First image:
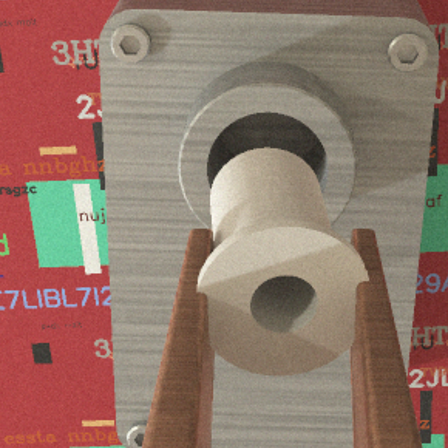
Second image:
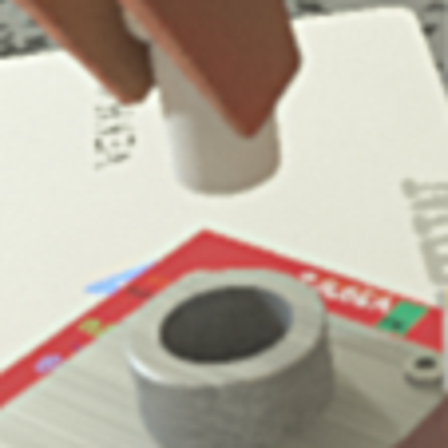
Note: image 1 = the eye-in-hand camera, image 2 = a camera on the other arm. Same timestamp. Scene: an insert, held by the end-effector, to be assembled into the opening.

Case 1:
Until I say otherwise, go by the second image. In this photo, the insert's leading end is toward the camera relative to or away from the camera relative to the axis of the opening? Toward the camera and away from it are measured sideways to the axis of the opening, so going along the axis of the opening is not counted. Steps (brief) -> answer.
The second image: tip at (226, 162), opening at (226, 323)
The first image: tip at (265, 198), opening at (267, 170)
Let g be the gap along the axis, d the offset away from the second image's camera, and s the offset to the right in the second image
s ≈ 3.7 mm
In the second image it looks 22.2 mm out along the axis: 0.82 g + 0.57 d - 0.01 s = 22.2
In the first image it looks 3.9 mm out along the axis: 0.36 g - 0.64 d - 0.68 s = 3.9
Solving: g = 24.5 mm, d = 3.8 mm
=> away

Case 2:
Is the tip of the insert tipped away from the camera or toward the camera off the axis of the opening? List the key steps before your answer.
If it were straight, the insert would be seen about 61° from end-on
It's seen about 54° from end-on
Its tail end leans 61 - 54 = 7° toward the camera, so its tip points away from the camera
=> away
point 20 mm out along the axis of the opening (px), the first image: (266, 220)
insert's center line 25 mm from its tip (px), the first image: (282, 292)
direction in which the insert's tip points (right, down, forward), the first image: [-0.09, -0.53, 0.84]
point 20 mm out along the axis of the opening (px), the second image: (206, 207)
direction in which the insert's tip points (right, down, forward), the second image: [0.01, 0.81, 0.59]
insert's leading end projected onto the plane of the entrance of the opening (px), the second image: (249, 305)
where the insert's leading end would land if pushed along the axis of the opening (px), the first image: (267, 139)

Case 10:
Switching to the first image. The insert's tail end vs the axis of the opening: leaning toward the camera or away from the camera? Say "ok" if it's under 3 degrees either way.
away

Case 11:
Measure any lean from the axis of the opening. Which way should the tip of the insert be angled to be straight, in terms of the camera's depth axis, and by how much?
Away from the camera, 4°
